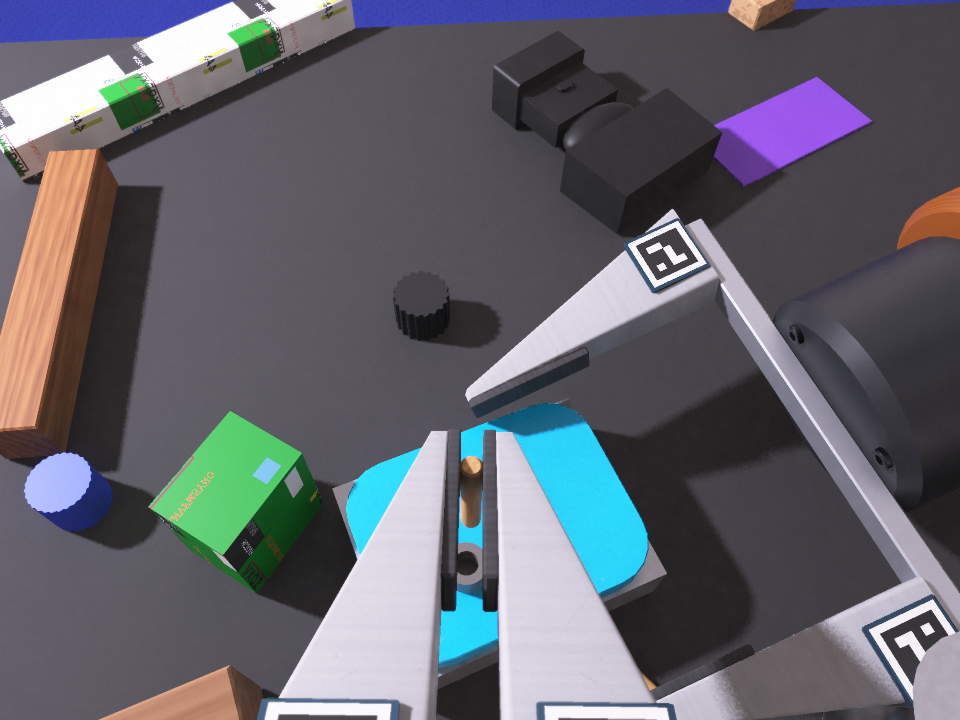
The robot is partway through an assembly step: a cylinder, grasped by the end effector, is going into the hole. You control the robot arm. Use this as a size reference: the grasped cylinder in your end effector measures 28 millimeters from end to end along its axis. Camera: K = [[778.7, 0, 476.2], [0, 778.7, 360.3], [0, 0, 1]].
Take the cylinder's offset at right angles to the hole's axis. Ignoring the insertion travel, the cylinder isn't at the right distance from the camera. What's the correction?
Bring it closer to the camera.
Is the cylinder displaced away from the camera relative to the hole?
Yes
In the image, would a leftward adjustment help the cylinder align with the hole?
Yes
